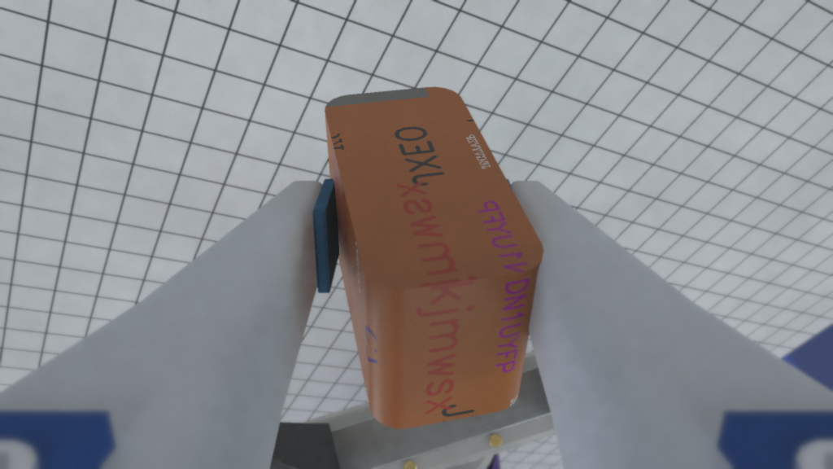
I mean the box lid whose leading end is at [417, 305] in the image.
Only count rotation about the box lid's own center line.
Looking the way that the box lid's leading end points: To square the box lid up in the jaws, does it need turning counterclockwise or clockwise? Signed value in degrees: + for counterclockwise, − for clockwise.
-13

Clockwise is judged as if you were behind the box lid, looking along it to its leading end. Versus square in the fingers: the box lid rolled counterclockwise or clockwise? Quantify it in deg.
13 degrees counterclockwise
